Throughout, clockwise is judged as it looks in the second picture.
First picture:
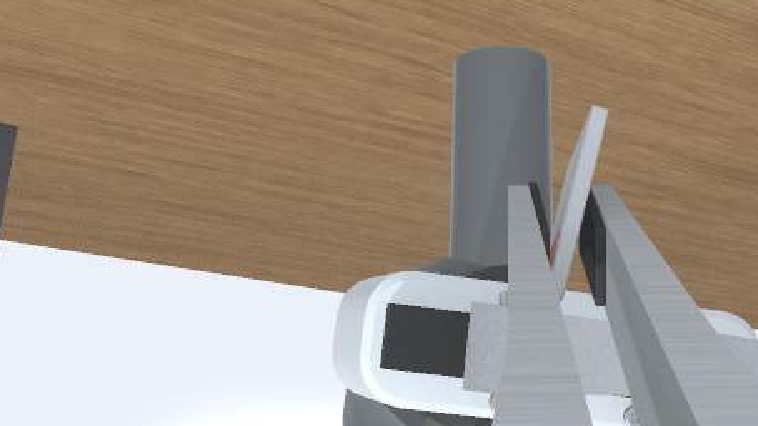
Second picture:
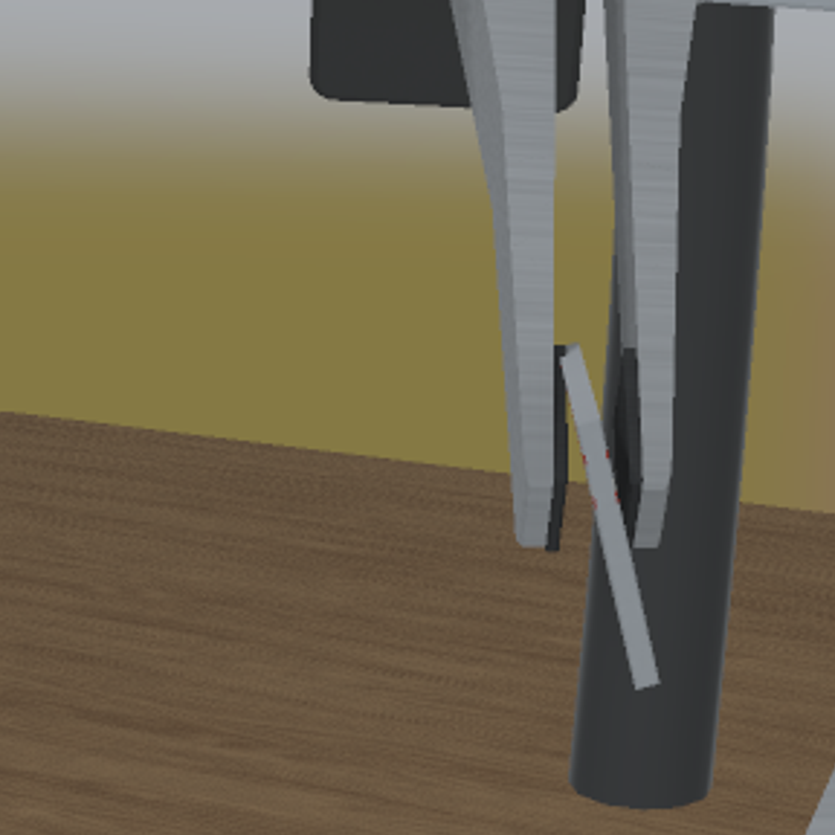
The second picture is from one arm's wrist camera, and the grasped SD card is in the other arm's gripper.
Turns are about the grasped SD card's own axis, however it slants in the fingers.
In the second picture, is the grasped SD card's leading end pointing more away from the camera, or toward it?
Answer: Toward
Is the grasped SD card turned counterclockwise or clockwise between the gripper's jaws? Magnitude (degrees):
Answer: Counterclockwise, 17 degrees
